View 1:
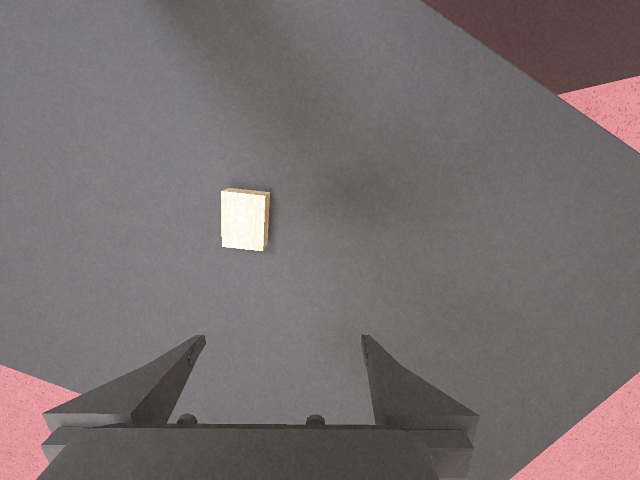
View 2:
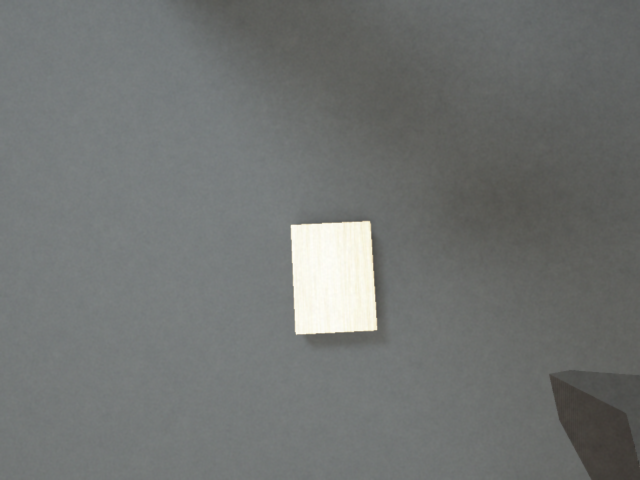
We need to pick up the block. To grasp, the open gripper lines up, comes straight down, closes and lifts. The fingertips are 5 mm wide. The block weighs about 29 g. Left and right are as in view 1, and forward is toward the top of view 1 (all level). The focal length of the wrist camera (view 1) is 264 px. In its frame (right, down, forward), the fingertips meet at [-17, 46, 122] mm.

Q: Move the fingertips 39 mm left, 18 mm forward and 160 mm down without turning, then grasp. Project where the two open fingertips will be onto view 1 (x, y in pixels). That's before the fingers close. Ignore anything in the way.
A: [232, 217] and [302, 216]

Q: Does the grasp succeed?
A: No

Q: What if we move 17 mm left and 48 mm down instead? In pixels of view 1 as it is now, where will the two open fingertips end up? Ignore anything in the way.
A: [211, 287] and [324, 286]

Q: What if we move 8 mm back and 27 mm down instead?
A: [227, 317] and [354, 317]
